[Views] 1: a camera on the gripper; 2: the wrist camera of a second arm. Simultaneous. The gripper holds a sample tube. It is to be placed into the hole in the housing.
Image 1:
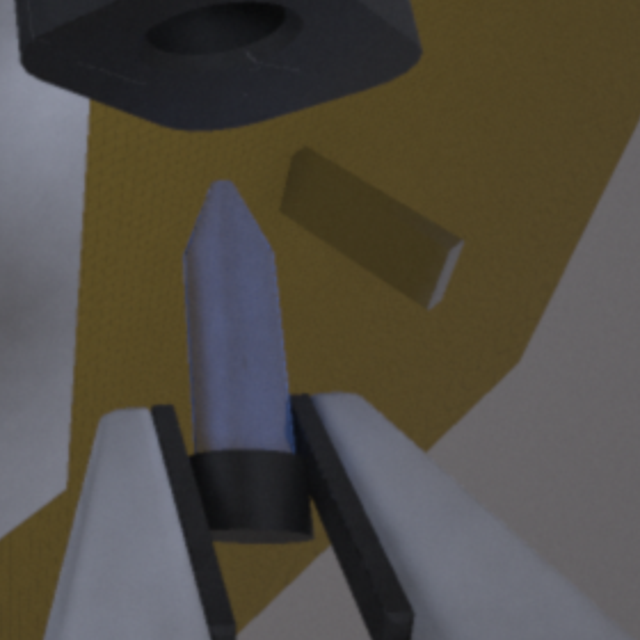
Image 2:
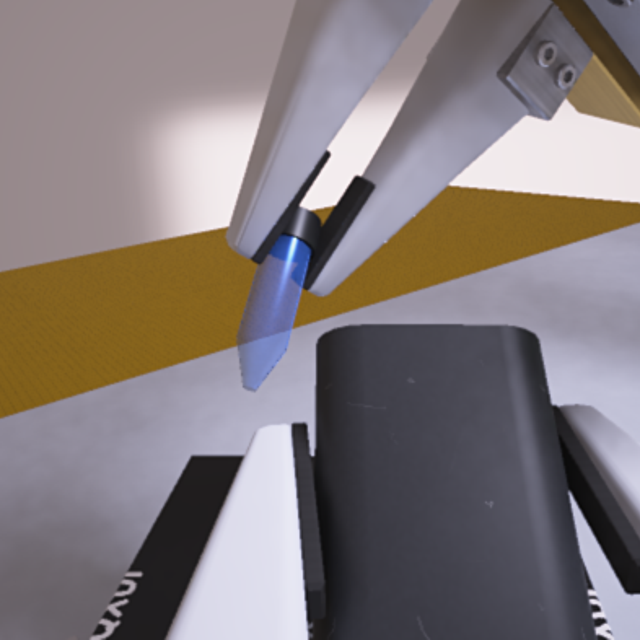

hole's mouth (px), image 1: [217, 39]
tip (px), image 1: [222, 184]
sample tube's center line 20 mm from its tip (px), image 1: [237, 368]
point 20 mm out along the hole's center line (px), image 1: [264, 313]
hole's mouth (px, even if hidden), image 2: [455, 353]
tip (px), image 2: [249, 388]
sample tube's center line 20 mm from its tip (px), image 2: [276, 286]
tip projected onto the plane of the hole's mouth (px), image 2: [248, 395]
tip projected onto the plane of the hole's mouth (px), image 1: [220, 174]

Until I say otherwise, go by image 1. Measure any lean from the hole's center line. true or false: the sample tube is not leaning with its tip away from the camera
false

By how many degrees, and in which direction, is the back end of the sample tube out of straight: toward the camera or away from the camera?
11°, toward the camera

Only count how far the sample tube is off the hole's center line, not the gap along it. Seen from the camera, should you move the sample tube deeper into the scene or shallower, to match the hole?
Shallower

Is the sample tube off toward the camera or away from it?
away

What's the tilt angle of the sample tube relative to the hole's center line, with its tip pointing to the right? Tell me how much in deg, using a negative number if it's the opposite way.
4

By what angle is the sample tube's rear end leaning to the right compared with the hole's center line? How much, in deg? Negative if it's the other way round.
-4

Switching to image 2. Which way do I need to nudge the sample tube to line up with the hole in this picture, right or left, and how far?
Right, 32.6 mm
